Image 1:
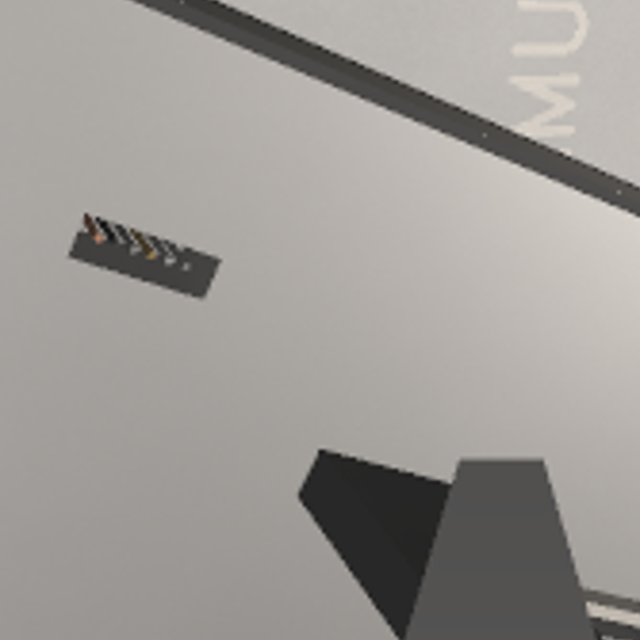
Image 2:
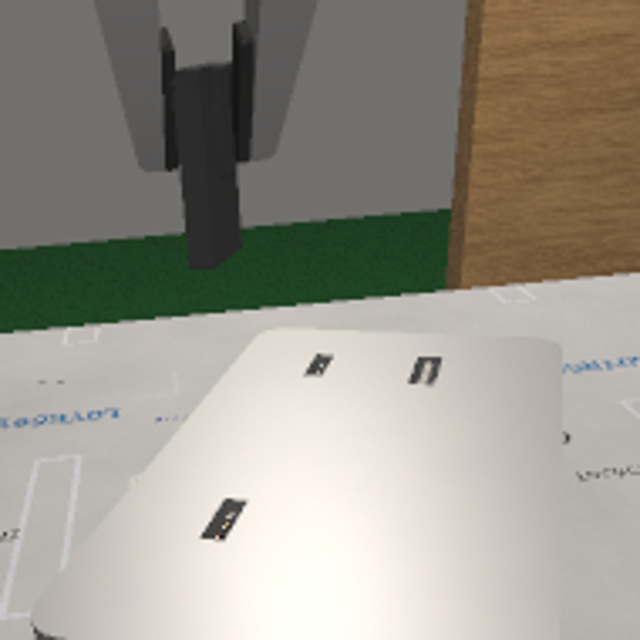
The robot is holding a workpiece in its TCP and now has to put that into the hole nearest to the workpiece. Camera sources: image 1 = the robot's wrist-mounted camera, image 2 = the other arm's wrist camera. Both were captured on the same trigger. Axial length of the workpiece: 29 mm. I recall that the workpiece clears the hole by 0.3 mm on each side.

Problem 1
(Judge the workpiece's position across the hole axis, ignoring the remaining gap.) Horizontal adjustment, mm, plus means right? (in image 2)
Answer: -2 mm

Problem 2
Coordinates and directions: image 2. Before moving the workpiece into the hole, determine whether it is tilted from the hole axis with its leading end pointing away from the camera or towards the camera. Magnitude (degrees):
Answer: towards, 1°

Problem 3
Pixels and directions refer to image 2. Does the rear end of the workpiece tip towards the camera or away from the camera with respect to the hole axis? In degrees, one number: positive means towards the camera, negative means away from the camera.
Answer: -1

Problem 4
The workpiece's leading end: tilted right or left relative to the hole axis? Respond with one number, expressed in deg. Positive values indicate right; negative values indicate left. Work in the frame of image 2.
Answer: 0

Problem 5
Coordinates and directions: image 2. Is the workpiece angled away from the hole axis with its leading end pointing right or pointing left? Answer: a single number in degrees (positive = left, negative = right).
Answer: 0

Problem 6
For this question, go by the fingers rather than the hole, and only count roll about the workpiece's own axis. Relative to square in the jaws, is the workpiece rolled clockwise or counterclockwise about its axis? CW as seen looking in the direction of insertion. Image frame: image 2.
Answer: clockwise

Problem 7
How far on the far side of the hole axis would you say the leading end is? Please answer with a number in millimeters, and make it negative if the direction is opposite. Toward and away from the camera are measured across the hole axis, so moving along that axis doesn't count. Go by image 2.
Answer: +8

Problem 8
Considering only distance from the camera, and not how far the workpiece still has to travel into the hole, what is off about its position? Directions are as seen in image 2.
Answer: It is too far from the camera
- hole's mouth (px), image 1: (146, 258)
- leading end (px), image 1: (383, 490)
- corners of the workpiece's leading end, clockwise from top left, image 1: (318, 446), (467, 486), (444, 530), (295, 494)
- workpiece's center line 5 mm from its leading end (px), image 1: (407, 520)
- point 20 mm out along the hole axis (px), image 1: (197, 334)
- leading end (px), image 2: (216, 258)
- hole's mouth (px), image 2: (224, 518)
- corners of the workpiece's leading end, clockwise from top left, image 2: (189, 269), (218, 248), (242, 248), (214, 270)
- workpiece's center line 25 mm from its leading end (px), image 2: (203, 94)
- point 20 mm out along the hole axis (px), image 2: (216, 426)
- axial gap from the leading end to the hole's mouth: 48 mm
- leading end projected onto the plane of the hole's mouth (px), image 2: (235, 497)
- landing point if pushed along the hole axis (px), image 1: (222, 277)

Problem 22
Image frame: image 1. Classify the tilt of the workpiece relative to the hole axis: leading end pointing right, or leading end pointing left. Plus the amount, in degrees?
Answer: left, 1°
